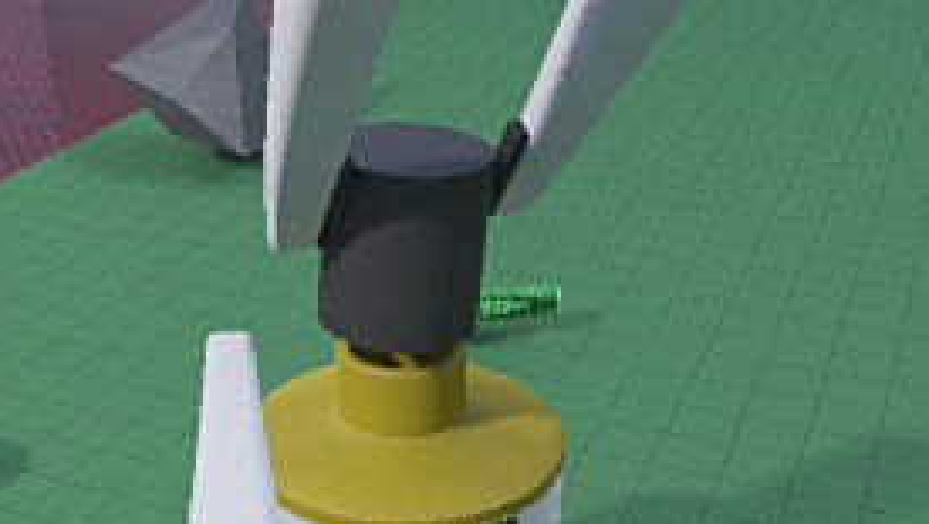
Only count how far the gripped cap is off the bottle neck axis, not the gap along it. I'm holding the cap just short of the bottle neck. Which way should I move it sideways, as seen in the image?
Right.
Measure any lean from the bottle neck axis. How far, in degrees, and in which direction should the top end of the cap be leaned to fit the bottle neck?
4° to the left
